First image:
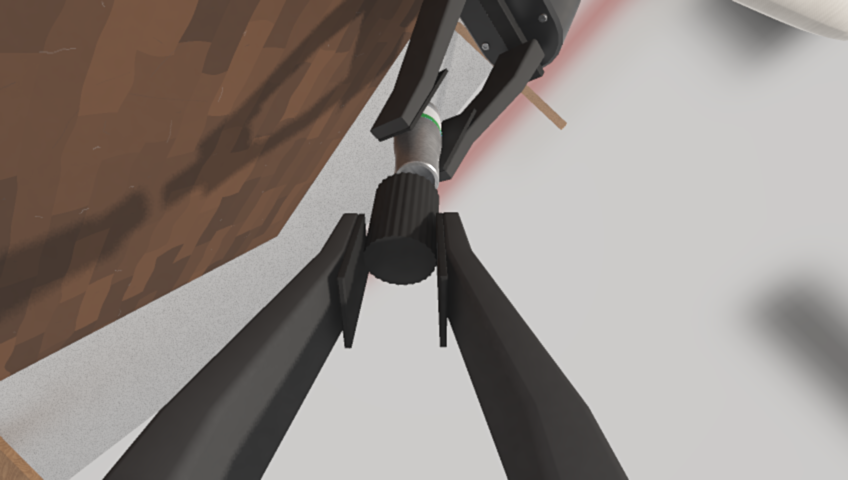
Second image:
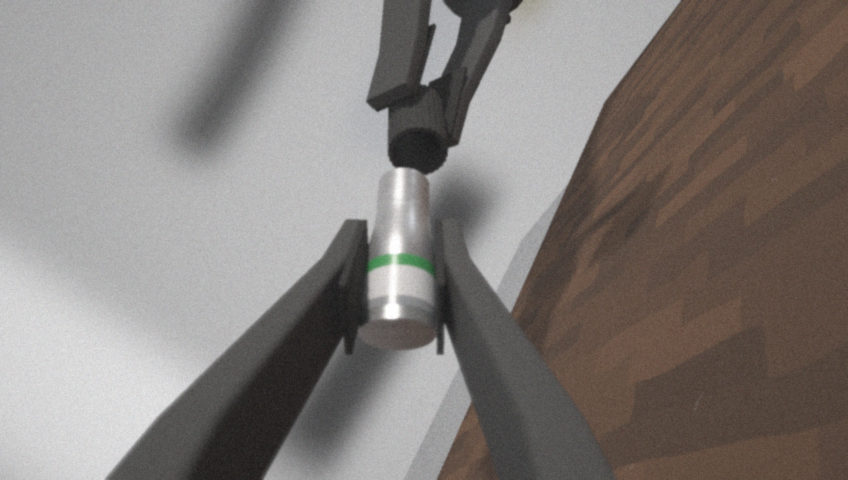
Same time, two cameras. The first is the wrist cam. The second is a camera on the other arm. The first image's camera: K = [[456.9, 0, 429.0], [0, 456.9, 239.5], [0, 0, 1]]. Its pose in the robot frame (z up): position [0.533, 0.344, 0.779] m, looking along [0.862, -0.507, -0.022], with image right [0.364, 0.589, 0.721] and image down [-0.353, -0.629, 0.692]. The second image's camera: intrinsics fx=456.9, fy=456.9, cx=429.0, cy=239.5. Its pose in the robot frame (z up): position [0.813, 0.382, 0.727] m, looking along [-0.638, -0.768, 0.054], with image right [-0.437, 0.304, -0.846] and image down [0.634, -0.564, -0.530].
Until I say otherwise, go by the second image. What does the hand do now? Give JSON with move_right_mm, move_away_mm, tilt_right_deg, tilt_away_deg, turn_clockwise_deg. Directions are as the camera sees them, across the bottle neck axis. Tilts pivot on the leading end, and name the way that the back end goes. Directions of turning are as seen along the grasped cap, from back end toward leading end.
{"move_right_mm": -4.8, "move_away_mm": 0.1, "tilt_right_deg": 3, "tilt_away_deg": -6, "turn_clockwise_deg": 0}
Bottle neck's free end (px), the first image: (416, 181)
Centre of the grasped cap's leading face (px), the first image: (407, 198)
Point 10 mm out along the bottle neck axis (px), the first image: (415, 195)
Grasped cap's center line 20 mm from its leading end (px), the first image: (402, 236)
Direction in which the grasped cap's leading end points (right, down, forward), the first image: [0.04, -0.71, 0.70]
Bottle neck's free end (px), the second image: (404, 185)
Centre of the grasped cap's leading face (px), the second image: (418, 152)
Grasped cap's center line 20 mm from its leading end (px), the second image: (416, 123)
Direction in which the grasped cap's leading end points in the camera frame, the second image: [0.05, 0.74, -0.67]
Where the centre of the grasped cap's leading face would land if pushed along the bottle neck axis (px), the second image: (417, 185)
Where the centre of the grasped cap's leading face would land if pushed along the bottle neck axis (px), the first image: (408, 173)
